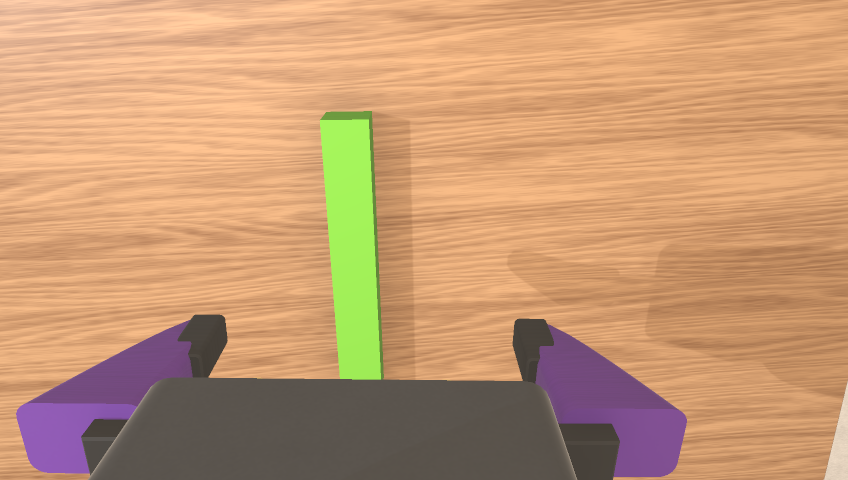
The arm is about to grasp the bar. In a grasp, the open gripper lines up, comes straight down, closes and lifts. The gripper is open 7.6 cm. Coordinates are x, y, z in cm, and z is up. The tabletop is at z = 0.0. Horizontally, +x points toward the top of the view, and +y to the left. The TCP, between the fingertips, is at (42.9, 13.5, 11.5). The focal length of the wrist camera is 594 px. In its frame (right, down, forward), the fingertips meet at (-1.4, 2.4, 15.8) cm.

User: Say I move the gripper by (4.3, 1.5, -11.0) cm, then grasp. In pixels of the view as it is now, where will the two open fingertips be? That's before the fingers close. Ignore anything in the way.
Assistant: (254, 99) and (440, 103)

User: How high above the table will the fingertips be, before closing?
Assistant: 0.5 cm

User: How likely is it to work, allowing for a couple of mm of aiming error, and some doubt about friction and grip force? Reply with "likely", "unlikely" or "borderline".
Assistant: borderline
